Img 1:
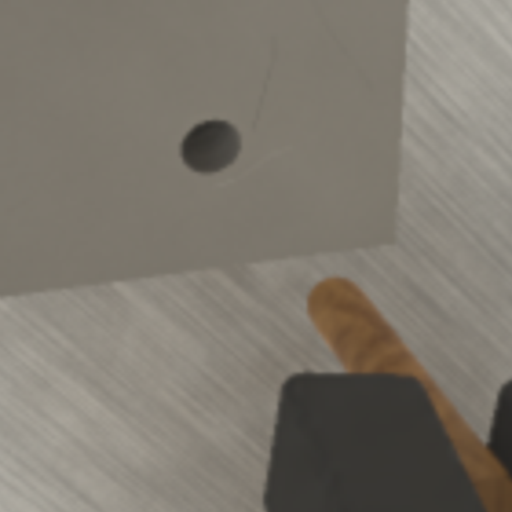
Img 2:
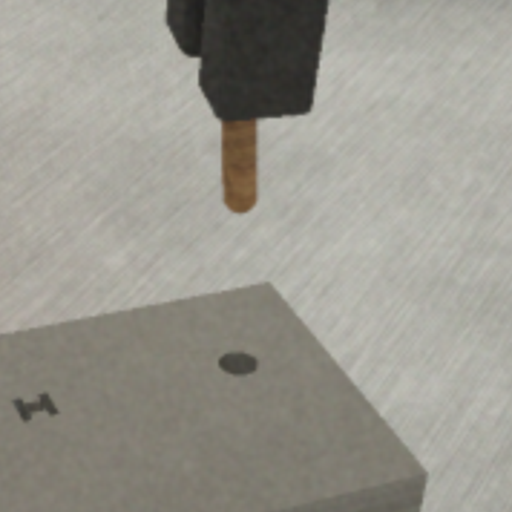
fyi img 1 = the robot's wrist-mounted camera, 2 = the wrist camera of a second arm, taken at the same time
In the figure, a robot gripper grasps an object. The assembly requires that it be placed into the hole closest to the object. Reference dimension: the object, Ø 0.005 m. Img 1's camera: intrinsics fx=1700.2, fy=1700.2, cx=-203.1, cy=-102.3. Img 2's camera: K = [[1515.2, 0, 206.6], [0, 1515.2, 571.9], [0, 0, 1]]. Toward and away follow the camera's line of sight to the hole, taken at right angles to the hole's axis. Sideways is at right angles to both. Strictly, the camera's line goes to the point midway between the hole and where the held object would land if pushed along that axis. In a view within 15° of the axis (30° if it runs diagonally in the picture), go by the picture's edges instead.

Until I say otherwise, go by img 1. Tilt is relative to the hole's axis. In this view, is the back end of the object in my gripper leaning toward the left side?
No
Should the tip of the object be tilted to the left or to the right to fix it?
The tip should be tilted to the right.
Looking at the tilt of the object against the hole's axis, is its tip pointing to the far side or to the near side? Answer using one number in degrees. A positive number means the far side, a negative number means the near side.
4
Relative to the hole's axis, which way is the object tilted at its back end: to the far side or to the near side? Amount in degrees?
Near side, 4°
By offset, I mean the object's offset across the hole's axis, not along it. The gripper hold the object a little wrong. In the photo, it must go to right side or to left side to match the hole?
Left side
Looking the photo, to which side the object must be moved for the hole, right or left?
Left
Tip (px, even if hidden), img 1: (326,291)
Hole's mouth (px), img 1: (211,146)
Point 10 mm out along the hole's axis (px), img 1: (245,203)
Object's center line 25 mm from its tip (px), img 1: (466,479)
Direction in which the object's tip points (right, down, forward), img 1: [-0.10, -0.31, 0.95]
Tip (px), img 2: (240,210)
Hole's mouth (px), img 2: (238,363)
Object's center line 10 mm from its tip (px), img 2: (239,146)
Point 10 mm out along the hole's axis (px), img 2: (242,307)
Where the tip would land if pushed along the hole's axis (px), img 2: (229,358)
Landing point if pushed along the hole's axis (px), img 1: (228,137)
